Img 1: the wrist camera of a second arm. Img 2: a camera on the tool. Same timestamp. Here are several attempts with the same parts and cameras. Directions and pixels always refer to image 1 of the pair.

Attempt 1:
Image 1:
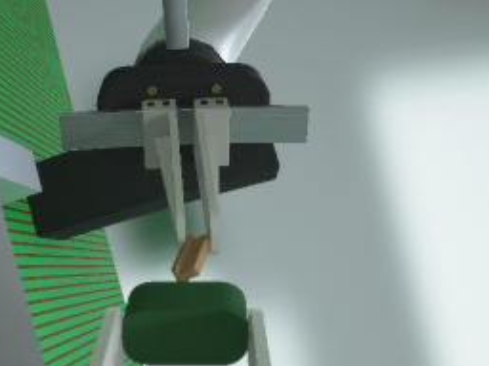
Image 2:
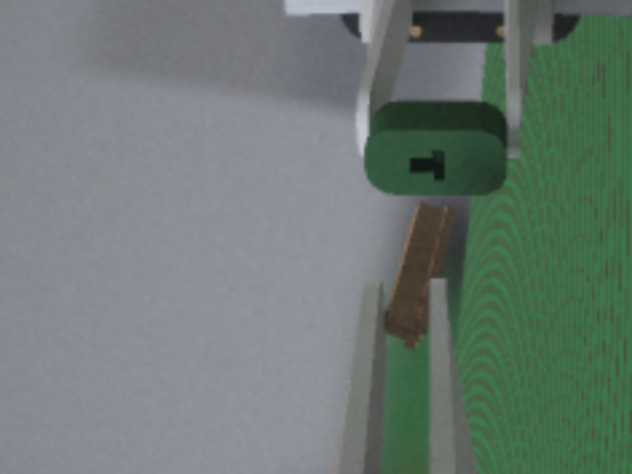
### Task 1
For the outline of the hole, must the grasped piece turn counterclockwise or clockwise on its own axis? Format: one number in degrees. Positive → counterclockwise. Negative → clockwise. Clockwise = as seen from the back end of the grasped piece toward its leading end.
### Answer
26

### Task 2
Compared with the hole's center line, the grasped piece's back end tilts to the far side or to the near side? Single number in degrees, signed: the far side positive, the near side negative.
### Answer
8

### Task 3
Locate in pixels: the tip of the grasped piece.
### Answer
(186, 275)

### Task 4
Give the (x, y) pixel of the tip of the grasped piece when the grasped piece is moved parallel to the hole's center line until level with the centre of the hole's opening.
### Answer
(183, 309)

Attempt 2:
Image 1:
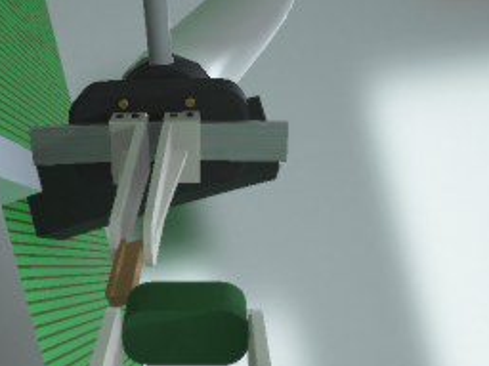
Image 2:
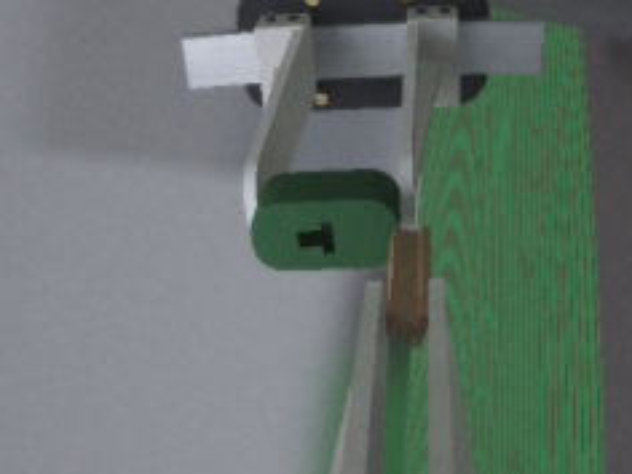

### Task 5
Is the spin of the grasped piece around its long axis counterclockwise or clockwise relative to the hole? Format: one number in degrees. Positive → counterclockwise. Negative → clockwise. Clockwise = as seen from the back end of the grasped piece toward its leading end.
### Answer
-18

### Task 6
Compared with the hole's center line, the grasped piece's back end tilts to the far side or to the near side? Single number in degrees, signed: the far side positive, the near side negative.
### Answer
-1

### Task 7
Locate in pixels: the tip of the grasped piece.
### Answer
(121, 301)

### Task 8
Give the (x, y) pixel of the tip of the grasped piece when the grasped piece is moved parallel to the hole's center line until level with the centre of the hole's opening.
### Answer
(120, 306)

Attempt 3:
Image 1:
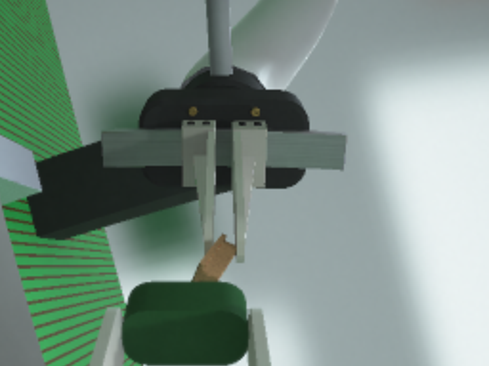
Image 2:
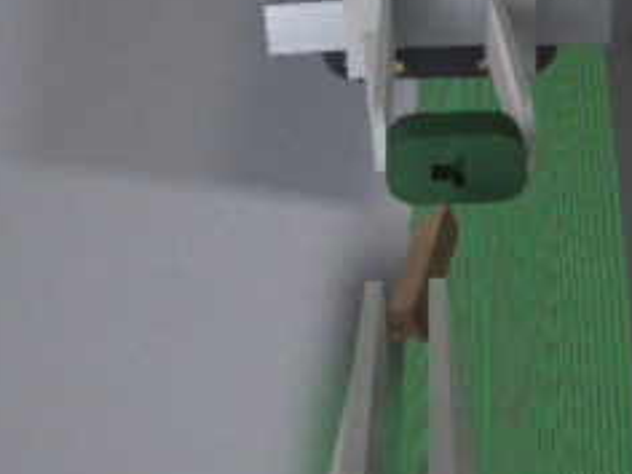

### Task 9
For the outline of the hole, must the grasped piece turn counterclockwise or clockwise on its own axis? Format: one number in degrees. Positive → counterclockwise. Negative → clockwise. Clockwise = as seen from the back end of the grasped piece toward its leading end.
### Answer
-21

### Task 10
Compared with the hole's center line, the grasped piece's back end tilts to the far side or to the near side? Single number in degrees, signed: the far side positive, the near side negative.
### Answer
9

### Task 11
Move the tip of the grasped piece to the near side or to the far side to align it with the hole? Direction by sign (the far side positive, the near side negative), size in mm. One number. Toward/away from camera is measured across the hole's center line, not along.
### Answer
-1.2

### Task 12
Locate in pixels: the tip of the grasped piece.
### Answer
(205, 278)

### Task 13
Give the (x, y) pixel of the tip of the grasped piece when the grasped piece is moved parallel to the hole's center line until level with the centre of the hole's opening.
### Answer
(204, 313)
